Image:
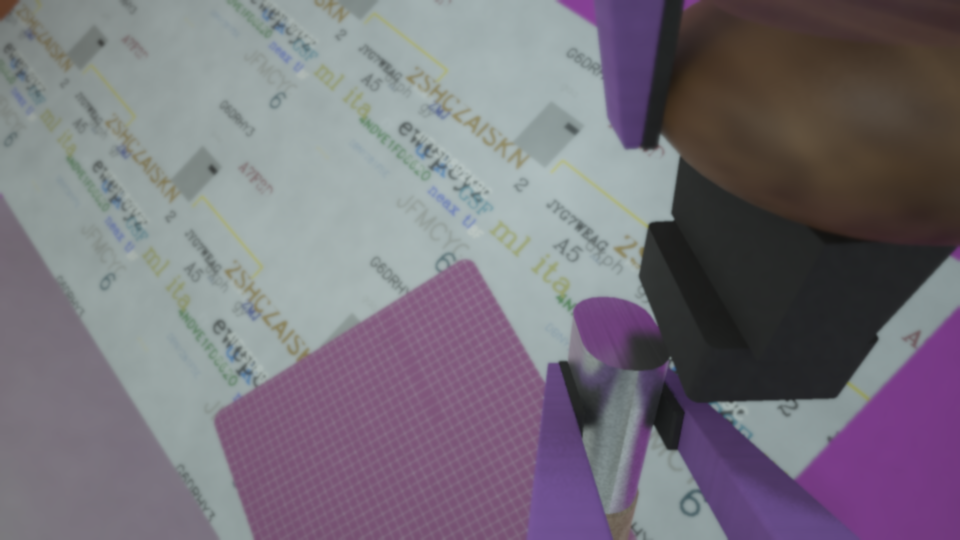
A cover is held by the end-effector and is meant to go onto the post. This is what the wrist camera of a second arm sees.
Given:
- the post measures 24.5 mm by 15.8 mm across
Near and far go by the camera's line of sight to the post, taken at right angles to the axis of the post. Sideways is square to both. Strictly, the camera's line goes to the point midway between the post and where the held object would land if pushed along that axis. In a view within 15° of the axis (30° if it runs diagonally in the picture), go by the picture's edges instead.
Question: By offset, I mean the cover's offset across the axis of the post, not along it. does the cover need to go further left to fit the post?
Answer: yes
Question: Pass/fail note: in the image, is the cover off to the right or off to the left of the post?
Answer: Off to the right
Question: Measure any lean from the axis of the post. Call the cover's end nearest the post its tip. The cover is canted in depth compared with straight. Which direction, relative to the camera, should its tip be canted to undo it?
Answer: Toward the camera
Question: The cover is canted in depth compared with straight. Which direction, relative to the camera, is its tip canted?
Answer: Away from the camera
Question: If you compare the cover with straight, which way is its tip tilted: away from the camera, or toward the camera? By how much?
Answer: Away from the camera, 12 degrees
